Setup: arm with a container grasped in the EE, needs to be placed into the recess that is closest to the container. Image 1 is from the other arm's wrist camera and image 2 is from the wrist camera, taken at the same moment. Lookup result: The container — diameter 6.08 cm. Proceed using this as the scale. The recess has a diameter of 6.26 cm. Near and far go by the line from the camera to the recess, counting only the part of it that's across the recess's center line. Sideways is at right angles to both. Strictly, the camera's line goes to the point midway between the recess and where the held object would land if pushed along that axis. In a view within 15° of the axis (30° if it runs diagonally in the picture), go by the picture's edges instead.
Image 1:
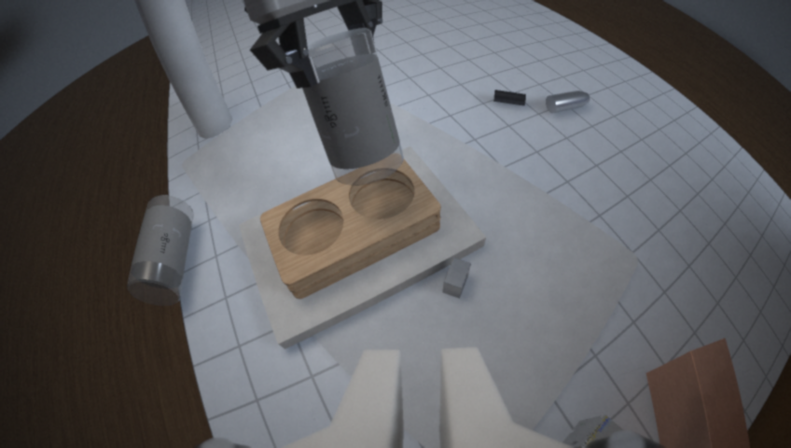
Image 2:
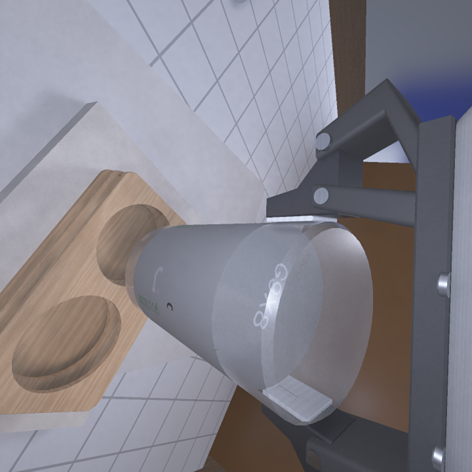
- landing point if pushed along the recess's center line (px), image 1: (375, 197)
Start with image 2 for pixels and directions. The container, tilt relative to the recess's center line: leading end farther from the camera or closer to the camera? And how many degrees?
farther, 19 degrees
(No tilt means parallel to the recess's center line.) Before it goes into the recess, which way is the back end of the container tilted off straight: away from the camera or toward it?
The back end is tilted 19° toward the camera.
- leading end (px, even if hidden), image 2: (173, 271)
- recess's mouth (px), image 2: (139, 245)
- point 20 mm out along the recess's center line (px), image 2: (156, 252)
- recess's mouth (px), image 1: (381, 192)
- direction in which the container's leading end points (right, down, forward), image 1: [0.23, 0.77, 0.60]
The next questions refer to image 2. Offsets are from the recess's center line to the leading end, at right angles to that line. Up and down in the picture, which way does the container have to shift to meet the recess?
Up
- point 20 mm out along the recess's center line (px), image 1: (379, 177)
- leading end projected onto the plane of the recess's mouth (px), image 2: (135, 256)
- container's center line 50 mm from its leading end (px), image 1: (352, 113)
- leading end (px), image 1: (369, 166)
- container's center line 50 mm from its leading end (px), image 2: (218, 285)
